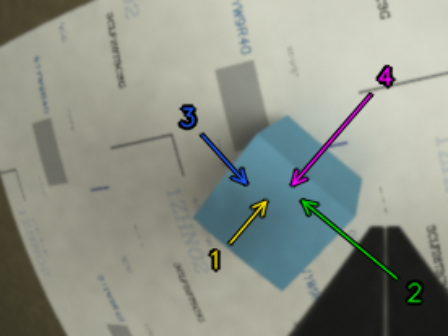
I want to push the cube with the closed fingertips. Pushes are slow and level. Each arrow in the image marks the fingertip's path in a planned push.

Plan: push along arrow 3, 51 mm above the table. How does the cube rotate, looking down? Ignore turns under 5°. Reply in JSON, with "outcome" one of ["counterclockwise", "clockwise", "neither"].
{"outcome": "neither"}
